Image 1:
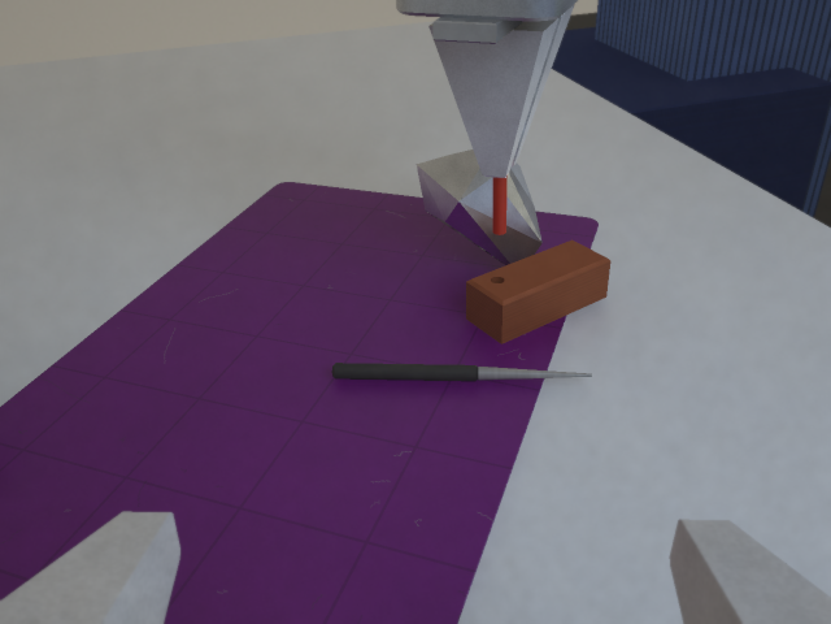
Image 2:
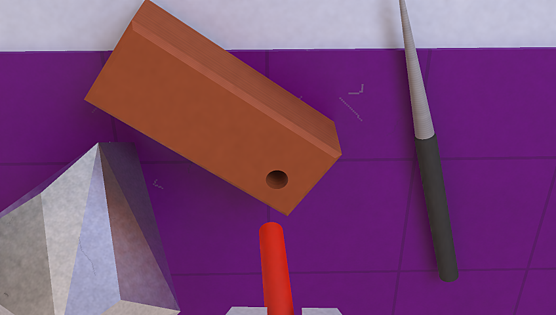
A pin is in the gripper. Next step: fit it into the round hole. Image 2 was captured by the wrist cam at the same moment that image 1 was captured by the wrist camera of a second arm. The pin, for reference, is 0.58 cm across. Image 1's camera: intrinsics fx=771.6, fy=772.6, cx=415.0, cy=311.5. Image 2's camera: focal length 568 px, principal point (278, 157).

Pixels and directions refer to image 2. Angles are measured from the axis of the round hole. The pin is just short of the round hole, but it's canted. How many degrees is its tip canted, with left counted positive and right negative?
+3°
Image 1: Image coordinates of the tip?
(499, 231)
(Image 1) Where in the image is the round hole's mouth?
(497, 280)
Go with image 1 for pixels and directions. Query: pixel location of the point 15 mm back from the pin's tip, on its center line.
(499, 199)
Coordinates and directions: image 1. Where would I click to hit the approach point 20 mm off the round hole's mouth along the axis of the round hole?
(498, 239)
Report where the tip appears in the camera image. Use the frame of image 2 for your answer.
(270, 231)
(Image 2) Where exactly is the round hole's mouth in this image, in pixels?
(276, 179)
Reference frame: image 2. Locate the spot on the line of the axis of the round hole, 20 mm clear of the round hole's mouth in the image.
(278, 224)
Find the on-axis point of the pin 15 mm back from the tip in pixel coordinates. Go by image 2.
(275, 274)
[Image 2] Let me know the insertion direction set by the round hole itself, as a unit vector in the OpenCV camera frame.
[-0.02, -0.50, 0.86]
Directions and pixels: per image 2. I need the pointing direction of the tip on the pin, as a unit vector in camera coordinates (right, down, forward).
[-0.08, -0.51, 0.86]
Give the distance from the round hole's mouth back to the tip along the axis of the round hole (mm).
22.5
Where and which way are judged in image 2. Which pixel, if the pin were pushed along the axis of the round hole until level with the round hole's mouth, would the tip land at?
(269, 180)
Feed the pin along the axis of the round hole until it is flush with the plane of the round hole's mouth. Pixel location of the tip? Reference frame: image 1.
(498, 277)
